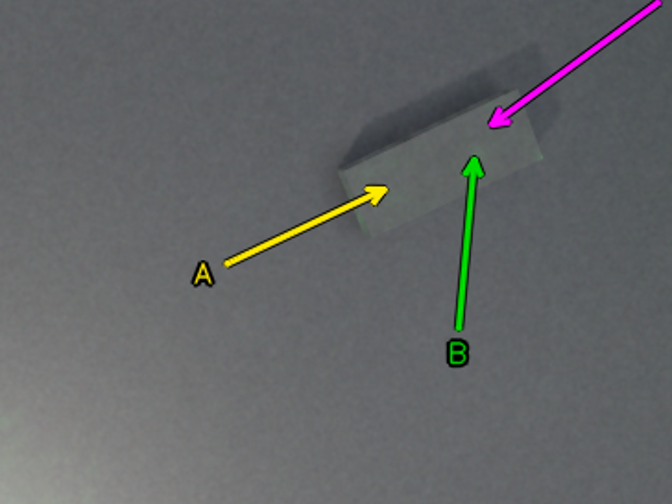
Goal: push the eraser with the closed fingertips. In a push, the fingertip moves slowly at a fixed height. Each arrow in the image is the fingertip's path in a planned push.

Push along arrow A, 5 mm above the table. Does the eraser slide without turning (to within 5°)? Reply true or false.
true

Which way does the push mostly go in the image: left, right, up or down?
right
